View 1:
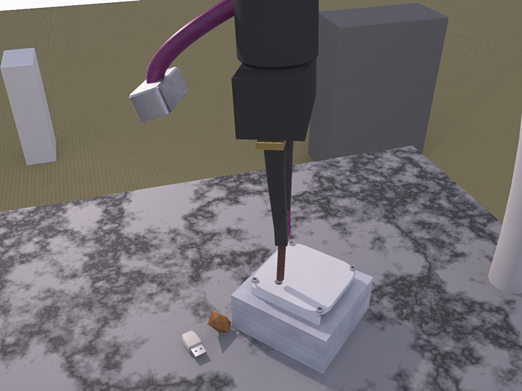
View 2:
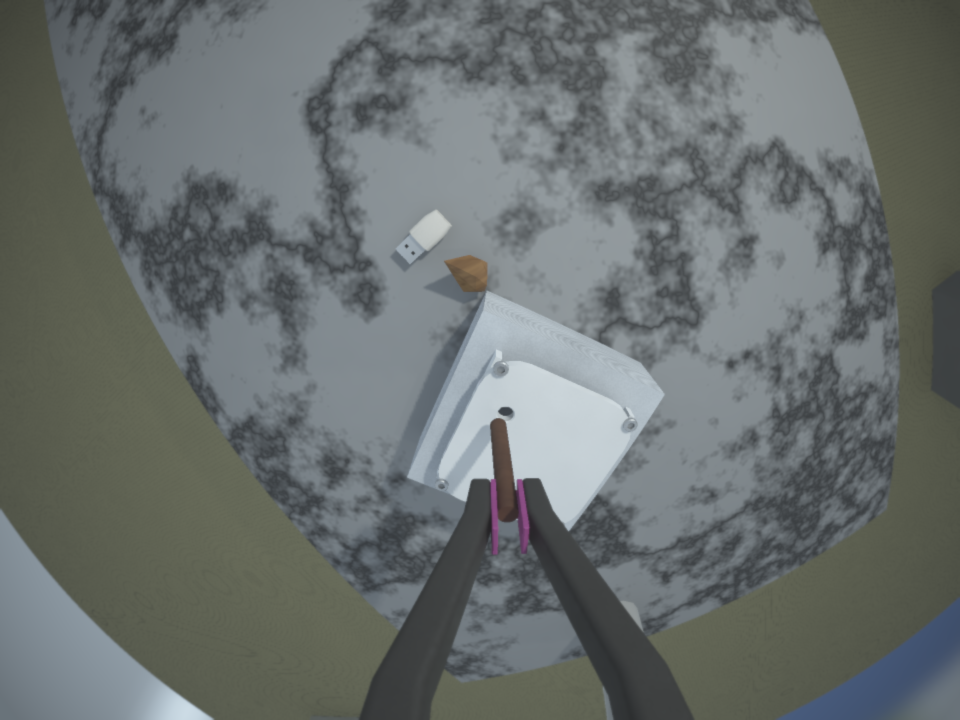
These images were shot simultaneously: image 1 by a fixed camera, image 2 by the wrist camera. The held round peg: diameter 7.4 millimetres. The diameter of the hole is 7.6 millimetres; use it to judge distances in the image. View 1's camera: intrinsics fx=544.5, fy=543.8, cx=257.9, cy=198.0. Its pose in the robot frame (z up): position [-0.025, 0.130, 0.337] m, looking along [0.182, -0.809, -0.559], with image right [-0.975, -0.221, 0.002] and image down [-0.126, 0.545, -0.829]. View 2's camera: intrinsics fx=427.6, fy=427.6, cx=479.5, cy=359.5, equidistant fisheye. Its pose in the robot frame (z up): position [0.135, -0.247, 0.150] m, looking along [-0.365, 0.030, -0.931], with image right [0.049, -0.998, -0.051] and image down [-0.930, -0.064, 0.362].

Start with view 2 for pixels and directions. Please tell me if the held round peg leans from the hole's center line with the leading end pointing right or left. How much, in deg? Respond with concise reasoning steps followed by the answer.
Leading end at [498, 425]
50 mm back along its center line: [506, 497]
If it were straight, that would be at [496, 496]
The difference has a component of 10.0 px right
At about 2.88 px/mm, that's 10.0 / 2.88 = 3.5 mm
Its tail end leans asin(3.5 / 50) = 4° that way, so its leading end points left
Answer: 4 degrees left
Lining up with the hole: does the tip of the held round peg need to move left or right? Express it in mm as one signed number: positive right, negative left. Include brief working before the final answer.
Leading end at [498, 425], hole at [505, 414]
Gap along the axis ≈ 7.1 mm
Pushed straight in, it lands at [498, 417]
Its miss has a component of 7.1 px left
Scale that way ≈ 2.17 px/mm
Offset = 7.1 / 2.17 = 3.3 mm
Answer: 3.3
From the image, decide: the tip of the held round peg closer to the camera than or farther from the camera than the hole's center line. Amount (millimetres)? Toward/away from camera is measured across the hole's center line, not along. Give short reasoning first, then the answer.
View 2: leading end at [498, 425], hole at [505, 414]
View 1: leading end at [280, 278], hole at [278, 281]
Let g be the gap along the axis, d the offset away from view 2's camera, and s the offset to the right in view 2
s ≈ -3.3 mm
In view 2 it looks 4.7 mm out along the axis: 0.48 g + 0.88 d + 0.02 s = 4.7
In view 1 it looks 2.9 mm out along the axis: 0.74 g - 0.07 d + 0.67 s = 2.9
Solving: g = 7.1 mm, d = 1.6 mm
Answer: 1.6 mm farther
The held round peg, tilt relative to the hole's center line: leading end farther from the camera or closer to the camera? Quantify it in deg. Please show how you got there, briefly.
Leading end at [498, 425]
50 mm back along its center line: [506, 497]
If it were straight, that would be at [496, 496]
The difference has a component of 1.1 px farther from the camera
At about 2.18 px/mm, that's 1.1 / 2.18 = 0.5 mm
Its tail end leans asin(0.5 / 50) = 1° that way, so its leading end points closer to the camera
Answer: 1 degree closer
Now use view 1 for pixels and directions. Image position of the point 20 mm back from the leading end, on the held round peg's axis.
[281, 261]
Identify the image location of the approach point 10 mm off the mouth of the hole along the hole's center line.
[279, 273]
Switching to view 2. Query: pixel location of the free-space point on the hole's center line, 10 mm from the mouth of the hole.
[505, 425]
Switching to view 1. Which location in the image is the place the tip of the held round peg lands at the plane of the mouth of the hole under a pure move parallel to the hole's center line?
[280, 284]
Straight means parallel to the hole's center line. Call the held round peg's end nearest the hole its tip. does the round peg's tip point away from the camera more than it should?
no
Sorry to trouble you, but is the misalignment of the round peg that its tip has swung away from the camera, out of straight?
No
